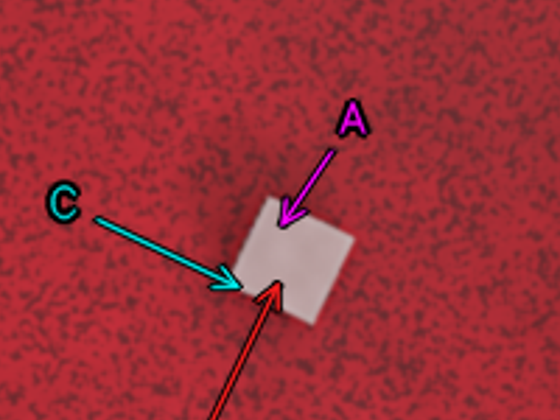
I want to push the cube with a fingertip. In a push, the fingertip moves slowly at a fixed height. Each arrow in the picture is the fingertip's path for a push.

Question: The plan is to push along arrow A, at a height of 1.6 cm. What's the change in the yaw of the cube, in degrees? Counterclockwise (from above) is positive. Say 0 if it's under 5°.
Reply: 26
